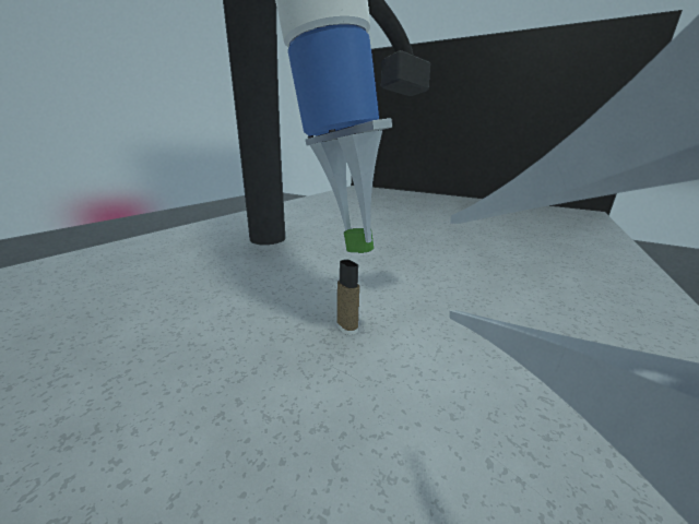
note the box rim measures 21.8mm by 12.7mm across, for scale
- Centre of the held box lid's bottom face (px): [360, 249]
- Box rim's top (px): [348, 263]
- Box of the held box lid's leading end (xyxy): [346, 246, 374, 253]
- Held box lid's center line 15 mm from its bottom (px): [357, 234]
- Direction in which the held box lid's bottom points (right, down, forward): [0.16, 0.92, 0.35]
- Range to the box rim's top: 29.0 cm
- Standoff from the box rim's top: 1.6 cm
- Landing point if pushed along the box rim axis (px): [359, 265]
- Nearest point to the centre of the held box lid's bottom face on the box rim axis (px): [349, 247]
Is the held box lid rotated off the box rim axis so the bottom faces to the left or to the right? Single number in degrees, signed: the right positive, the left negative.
10
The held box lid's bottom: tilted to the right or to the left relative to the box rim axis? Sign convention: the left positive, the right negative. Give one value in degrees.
-10
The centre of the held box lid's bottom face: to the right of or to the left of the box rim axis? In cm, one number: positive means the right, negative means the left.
1.0
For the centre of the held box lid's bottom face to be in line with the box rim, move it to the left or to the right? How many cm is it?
Left, 1.0 cm
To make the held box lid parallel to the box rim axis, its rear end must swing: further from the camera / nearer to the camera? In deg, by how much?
Nearer, 2°
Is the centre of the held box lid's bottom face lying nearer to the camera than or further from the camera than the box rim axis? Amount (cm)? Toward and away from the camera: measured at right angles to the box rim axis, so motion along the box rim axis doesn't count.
Can't tell exactly from this view: somewhere between 0.7 cm nearer and 0.5 cm further. I'd look again from closer, or from another side.
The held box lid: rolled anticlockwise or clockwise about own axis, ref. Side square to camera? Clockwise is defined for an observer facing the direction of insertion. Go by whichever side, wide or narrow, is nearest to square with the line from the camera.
Clockwise
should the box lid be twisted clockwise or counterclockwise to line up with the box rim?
clockwise
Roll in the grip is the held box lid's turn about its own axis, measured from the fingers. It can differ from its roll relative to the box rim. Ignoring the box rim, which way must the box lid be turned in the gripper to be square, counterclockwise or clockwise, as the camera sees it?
It must be turned clockwise in the gripper.
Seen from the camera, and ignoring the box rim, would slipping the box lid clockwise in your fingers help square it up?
Yes
